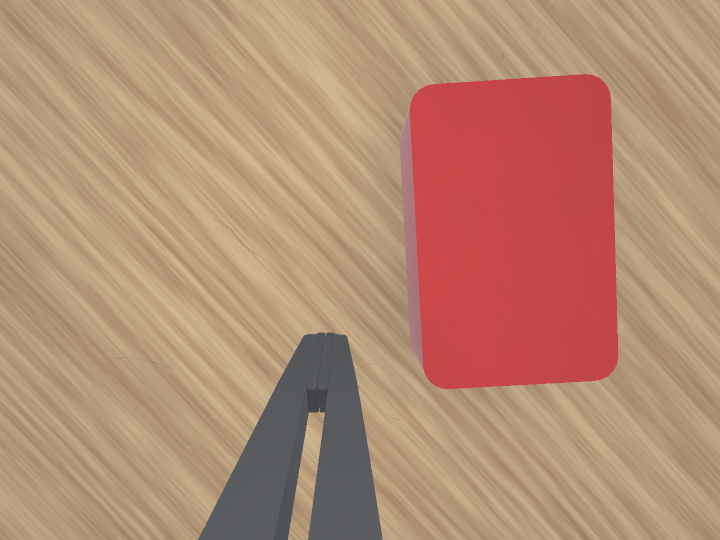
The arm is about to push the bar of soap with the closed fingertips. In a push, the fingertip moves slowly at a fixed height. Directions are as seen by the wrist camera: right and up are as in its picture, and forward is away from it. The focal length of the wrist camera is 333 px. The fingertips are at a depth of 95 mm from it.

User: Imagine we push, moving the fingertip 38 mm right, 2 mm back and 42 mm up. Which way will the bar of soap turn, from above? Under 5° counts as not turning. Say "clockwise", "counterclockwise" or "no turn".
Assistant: clockwise
